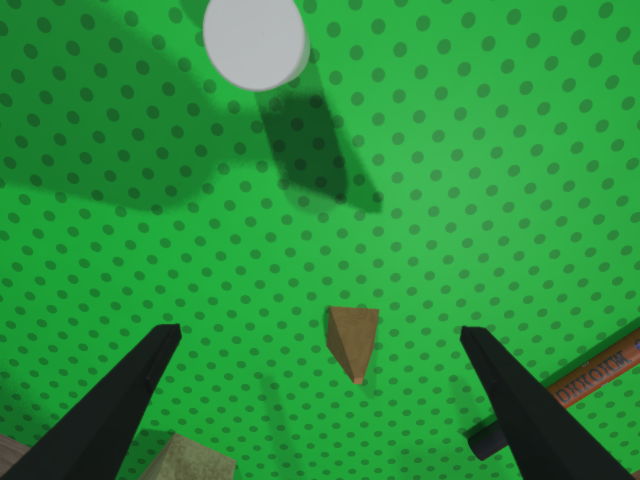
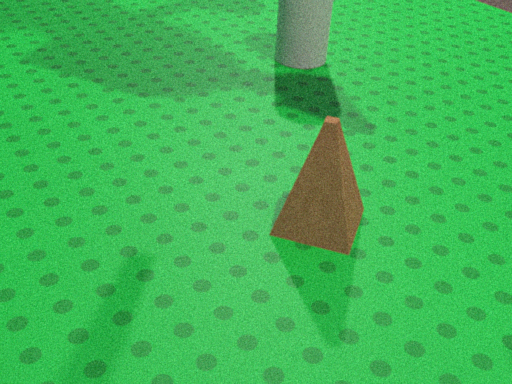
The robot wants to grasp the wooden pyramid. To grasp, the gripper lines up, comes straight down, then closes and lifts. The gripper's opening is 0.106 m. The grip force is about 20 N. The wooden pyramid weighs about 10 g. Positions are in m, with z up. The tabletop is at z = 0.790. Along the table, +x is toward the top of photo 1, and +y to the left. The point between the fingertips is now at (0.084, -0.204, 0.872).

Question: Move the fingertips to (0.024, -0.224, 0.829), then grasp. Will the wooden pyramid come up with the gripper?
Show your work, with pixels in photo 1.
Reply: Open fingertips: (259, 371) and (454, 373)
Their height above the table: 0.039 m
Way in: clear.
The fingers overlap it by 0.006 m from their tips.
Width at the pads: 0.007 m
Once gripped, the pads press on it about 15° from head-on.
Weight: about 10 g
Center of mass: (353, 341), 0.000 m horizontally from the middle of where it's gripped
The pads can hold that.
Answer: Yes

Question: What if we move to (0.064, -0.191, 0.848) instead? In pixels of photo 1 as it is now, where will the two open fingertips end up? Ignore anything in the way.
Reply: (175, 333) and (406, 335)

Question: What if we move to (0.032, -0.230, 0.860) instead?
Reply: (261, 405) and (491, 407)

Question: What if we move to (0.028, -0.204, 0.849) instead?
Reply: (213, 394) and (428, 395)

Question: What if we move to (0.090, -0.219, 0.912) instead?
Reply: (180, 404) and (562, 408)

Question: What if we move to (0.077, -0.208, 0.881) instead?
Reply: (183, 362) and (475, 365)

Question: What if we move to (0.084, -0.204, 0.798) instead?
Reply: (226, 246) and (416, 248)

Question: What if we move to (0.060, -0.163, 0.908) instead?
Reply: (25, 463) and (357, 466)
